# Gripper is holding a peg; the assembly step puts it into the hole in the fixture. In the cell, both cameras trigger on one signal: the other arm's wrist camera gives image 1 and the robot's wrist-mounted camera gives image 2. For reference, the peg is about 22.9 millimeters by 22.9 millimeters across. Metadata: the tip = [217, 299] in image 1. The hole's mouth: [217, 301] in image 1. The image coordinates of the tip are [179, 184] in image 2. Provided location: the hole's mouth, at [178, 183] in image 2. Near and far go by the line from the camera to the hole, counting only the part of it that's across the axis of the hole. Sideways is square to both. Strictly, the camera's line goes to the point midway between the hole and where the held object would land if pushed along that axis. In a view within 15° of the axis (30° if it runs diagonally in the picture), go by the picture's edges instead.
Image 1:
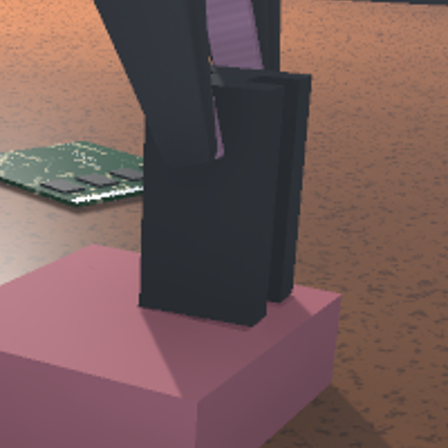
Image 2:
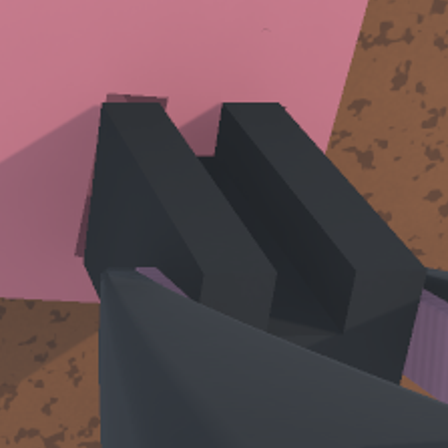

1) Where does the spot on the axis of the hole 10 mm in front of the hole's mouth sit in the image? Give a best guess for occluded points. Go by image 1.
[220, 251]

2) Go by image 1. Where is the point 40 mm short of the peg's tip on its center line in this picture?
[230, 85]

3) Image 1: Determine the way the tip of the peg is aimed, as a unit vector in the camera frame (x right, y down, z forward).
[-0.03, 0.89, 0.45]

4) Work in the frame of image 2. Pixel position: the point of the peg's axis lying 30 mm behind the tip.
[258, 308]

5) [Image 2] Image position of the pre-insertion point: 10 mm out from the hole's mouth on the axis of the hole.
[200, 220]

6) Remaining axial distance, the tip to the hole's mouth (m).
0.0004 m

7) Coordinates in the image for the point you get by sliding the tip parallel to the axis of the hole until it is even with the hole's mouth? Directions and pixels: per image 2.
[178, 183]

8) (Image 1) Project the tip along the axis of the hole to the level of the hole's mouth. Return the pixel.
[217, 301]

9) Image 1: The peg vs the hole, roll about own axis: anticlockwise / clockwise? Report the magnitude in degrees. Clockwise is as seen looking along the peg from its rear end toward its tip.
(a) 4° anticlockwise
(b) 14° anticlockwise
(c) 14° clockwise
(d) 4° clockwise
a

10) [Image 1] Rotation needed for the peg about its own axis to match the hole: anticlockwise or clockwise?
Clockwise

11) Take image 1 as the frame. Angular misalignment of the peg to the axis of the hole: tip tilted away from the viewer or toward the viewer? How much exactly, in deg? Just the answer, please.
Toward, 1°
